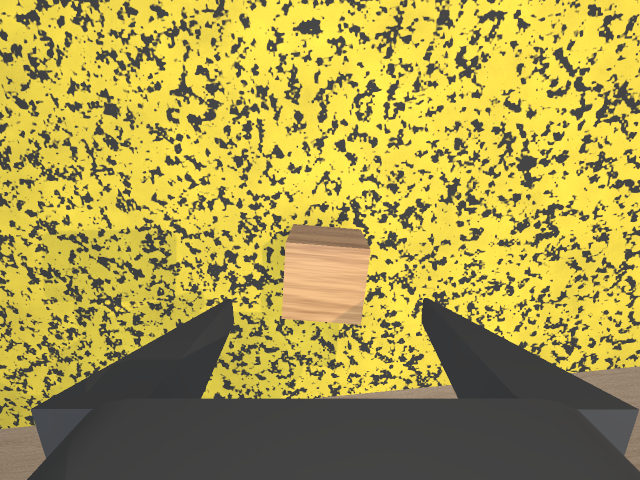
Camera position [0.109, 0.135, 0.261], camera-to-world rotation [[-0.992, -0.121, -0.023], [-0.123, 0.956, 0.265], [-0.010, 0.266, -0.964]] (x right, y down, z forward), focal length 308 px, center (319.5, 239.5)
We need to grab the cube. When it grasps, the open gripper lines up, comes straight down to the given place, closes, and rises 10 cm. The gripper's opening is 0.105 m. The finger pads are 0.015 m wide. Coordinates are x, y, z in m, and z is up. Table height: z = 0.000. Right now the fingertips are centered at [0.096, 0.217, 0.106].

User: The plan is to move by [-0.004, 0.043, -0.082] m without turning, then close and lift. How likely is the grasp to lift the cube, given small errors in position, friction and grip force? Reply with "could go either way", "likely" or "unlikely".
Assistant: could go either way

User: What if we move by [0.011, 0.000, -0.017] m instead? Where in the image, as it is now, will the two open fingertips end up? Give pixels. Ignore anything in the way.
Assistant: [222, 294] and [395, 294]

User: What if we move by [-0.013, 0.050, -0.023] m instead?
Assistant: [257, 362] and [414, 362]
